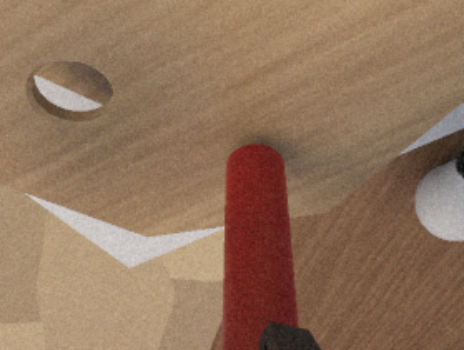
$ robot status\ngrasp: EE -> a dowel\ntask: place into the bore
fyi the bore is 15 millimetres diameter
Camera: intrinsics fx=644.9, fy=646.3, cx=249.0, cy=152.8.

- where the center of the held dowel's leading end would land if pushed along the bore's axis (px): (254, 151)
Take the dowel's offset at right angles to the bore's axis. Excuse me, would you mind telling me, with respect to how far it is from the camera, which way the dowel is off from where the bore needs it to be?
Too far from the camera
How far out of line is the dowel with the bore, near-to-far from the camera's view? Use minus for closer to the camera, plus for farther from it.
+12 mm
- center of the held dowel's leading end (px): (255, 167)
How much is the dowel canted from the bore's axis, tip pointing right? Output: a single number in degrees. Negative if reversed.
3
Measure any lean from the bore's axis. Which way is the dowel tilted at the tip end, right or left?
Right
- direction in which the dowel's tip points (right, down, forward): [-0.01, -0.63, 0.78]
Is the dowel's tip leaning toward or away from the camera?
It's leaning away from the camera.
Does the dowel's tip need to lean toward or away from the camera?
It needs to lean toward the camera.
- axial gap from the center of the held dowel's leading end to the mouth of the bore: 4 mm
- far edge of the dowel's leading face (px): (251, 188)
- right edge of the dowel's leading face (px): (284, 169)
